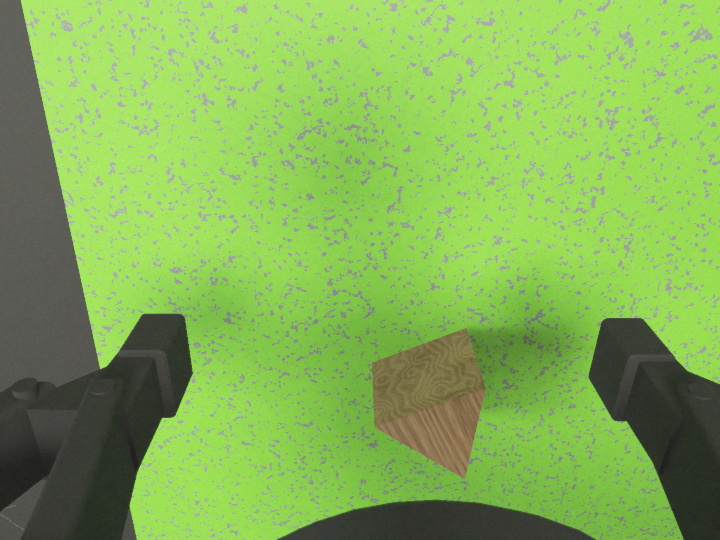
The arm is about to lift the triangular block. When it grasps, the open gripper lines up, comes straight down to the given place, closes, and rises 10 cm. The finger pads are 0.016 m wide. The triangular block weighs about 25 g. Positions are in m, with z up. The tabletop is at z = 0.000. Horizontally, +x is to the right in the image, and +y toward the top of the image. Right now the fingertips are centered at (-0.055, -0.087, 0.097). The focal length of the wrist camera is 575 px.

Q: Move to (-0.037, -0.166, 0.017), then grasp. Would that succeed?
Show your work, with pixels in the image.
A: Open fingertips: (303, 390) and (534, 392)
Their height above the table: 0.017 m
Way in: clear.
The fingers overlap it by 0.025 m from their tips.
Width at the pads: 0.040 m
Once gripped, the pads press on it head-on.
Weight: about 25 g
Center of mass: (435, 398), 0.007 m horizontally from the middle of where it's gripped
The pads can hold that.
Answer: Yes.

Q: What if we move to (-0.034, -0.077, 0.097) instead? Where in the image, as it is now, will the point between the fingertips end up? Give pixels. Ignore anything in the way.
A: (478, 312)

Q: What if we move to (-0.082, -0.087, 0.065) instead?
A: (295, 286)

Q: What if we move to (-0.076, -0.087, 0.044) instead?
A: (321, 254)
